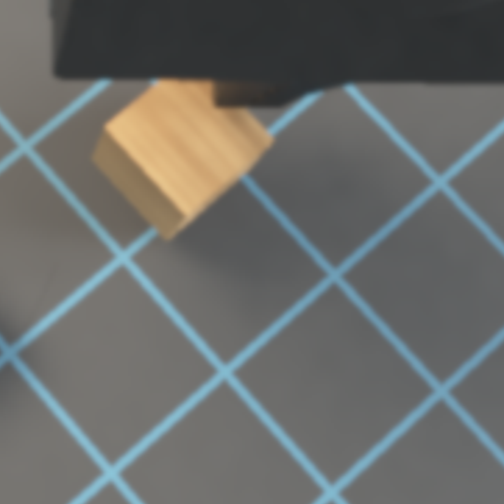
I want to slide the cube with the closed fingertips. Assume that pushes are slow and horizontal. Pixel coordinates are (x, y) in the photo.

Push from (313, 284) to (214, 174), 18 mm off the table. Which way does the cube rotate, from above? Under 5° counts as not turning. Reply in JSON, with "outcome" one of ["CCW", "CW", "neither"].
{"outcome": "neither"}
